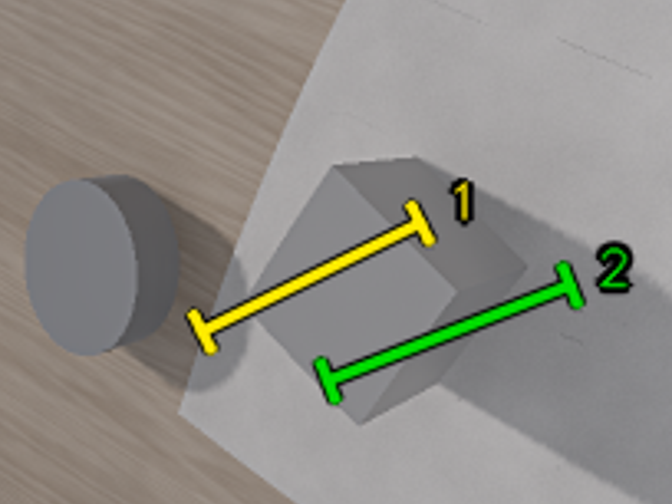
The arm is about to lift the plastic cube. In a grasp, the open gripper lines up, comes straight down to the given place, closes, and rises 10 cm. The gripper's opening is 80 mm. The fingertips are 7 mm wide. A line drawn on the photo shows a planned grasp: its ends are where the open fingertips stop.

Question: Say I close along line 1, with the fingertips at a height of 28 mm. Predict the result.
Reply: A finger hits the plastic cube on the way in.
